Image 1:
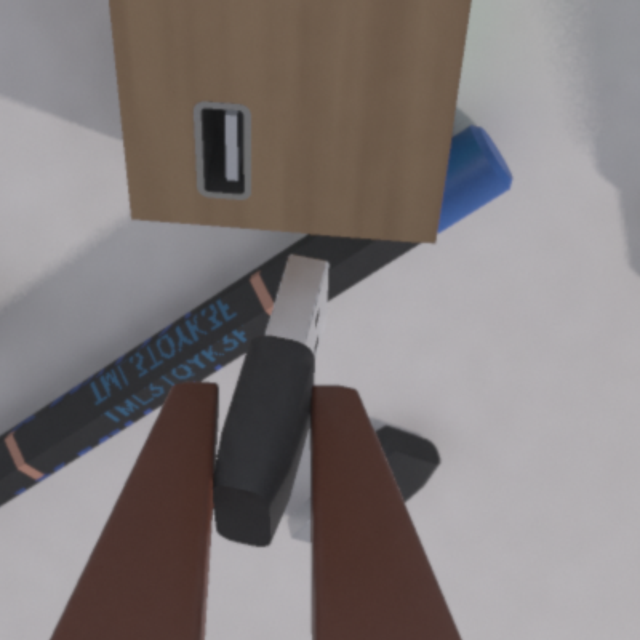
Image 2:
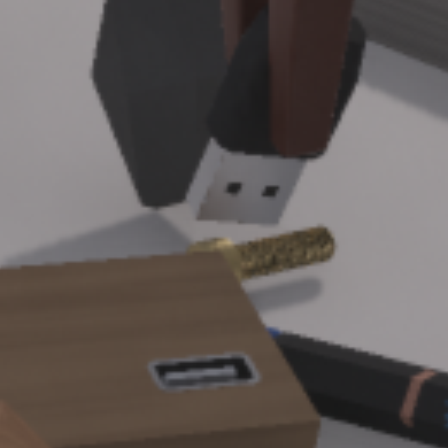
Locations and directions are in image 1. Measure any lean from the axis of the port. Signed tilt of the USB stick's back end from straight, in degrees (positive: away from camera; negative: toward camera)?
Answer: +10.9°

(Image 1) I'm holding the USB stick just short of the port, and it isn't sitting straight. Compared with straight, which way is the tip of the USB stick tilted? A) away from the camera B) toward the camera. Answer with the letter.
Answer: B

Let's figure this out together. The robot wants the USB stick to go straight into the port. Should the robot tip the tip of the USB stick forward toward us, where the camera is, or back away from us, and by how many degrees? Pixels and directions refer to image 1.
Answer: Back away from us, 10.9 degrees.

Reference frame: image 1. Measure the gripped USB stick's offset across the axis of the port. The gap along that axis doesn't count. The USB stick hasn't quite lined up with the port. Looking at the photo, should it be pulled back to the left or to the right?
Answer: It should be pulled back to the left.

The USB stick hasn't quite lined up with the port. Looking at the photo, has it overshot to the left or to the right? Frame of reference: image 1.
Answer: It has overshot to the right.

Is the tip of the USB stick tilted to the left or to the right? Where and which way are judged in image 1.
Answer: The tip is tilted to the right.

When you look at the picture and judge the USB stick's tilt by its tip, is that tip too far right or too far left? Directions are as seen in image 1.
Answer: The tip is too far right.

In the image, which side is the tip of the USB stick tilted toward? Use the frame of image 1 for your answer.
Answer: Right

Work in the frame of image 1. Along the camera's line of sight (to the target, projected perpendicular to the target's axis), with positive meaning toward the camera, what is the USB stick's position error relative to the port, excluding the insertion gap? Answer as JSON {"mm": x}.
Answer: {"mm": -4.2}

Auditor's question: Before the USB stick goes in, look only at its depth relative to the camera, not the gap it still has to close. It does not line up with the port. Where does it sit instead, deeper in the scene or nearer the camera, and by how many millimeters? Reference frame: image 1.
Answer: Deeper in the scene, 4.2 mm

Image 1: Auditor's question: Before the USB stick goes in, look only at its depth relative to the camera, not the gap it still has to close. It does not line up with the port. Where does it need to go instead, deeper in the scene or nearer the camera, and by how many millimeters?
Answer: Nearer the camera, 4.2 mm
